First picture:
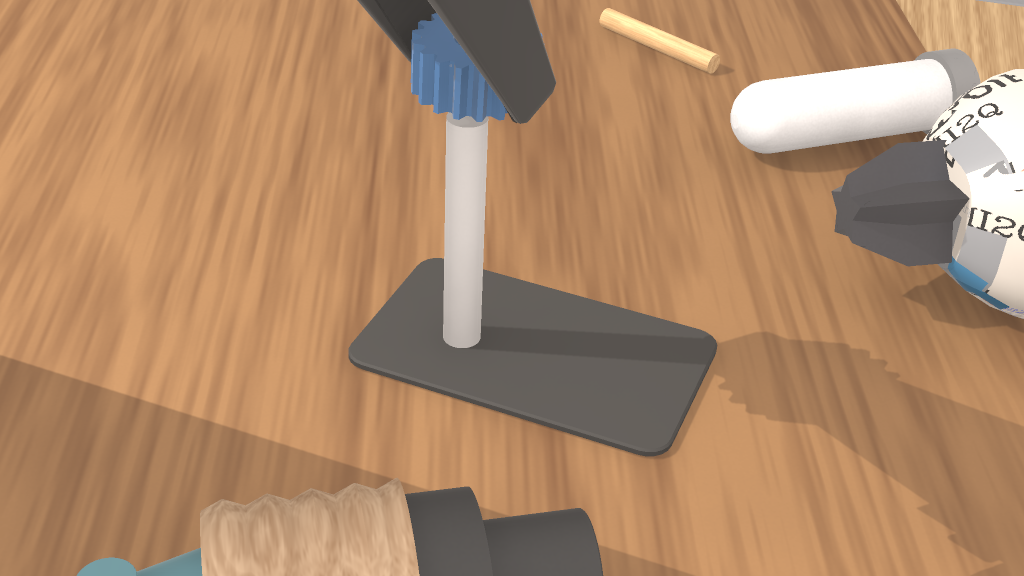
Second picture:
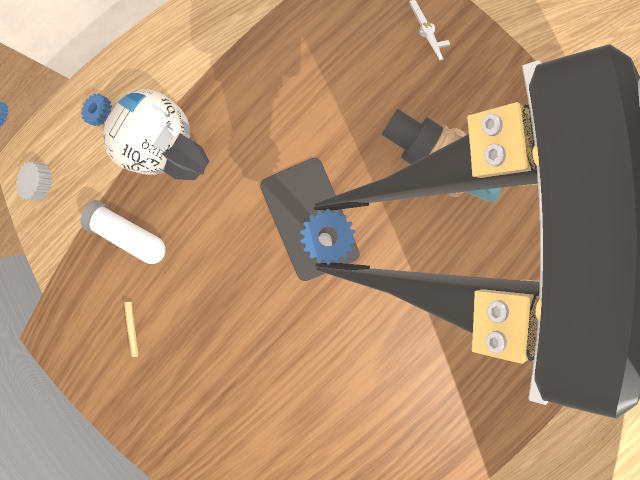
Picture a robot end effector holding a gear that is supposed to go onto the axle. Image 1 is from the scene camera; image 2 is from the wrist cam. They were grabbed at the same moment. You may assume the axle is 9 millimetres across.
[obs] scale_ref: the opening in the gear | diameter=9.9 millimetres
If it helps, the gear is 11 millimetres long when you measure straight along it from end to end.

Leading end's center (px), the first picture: (475, 88)
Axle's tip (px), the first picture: (467, 117)
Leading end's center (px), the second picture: (328, 236)
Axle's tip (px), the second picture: (323, 244)
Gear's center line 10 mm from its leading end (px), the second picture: (328, 236)
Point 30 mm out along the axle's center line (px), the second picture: (322, 248)
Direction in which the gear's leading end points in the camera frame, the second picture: [0.02, -0.01, 1.00]
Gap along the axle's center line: 10 mm
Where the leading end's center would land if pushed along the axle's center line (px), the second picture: (328, 235)
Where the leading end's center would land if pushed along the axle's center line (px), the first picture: (474, 128)
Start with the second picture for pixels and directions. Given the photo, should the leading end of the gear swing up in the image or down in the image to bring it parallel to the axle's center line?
Up
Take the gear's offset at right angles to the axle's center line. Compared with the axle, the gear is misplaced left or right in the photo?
Right
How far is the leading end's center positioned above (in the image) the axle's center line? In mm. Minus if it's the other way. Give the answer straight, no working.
+5
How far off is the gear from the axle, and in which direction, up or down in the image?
5 mm up
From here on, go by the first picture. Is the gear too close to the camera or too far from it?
Too close
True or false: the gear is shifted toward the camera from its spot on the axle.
True
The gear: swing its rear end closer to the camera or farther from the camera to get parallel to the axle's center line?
Farther
